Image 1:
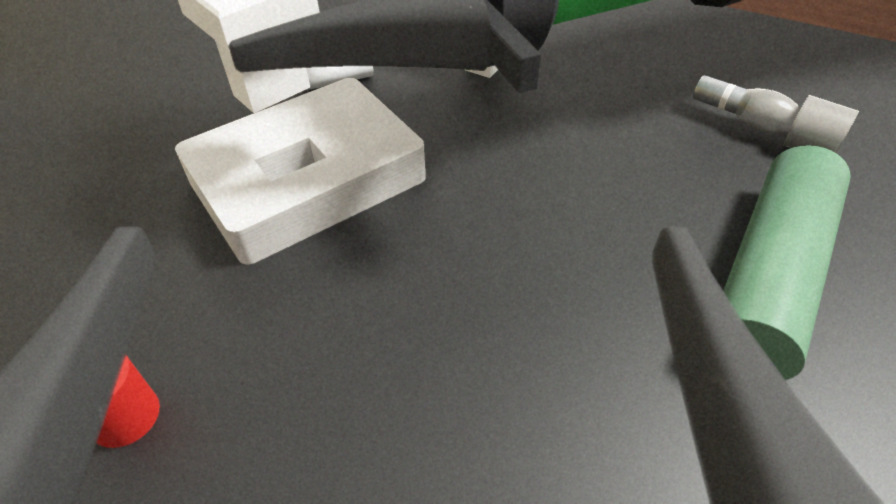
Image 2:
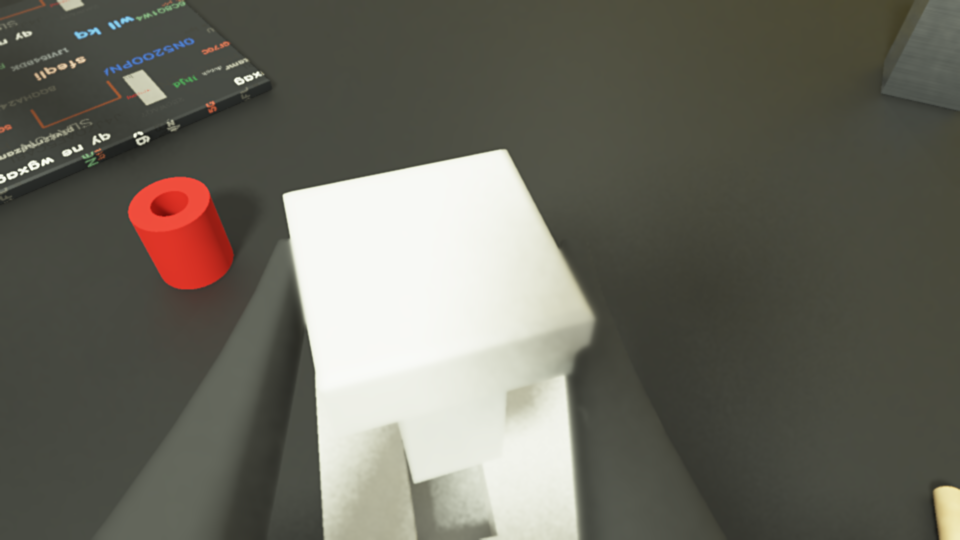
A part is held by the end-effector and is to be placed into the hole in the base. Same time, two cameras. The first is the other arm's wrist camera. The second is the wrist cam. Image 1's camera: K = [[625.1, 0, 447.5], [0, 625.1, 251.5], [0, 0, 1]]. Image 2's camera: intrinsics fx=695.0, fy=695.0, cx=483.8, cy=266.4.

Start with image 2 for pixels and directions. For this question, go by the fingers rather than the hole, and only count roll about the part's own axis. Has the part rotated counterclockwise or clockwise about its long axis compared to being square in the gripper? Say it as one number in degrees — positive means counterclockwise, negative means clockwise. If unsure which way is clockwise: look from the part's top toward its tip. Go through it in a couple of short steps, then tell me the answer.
Across its tip, its midline runs from (397, 420) to (481, 397)
Square in the fingers, that would run from (396, 408) to (482, 409)
So it's rolled about 18° counterclockwise
=> 18
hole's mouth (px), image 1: (290, 158)
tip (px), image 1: (272, 91)
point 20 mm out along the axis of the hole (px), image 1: (277, 110)
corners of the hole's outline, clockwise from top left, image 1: (254, 159), (308, 137), (326, 157), (270, 181)
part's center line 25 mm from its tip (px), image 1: (251, 15)
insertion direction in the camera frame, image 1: [0.02, 0.66, 0.75]
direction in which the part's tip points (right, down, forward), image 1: [0.03, 0.66, 0.75]
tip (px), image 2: (439, 409)
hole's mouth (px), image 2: (447, 485)
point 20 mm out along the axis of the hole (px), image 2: (442, 432)
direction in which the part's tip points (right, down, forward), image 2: [-0.01, 0.65, 0.76]
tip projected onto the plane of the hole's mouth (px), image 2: (446, 484)
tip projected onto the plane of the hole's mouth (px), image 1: (290, 159)
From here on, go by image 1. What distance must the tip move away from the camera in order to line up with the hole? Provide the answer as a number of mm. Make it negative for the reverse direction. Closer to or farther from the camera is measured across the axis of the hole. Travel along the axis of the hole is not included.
0.1
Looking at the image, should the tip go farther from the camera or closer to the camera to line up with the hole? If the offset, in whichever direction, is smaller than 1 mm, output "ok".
ok
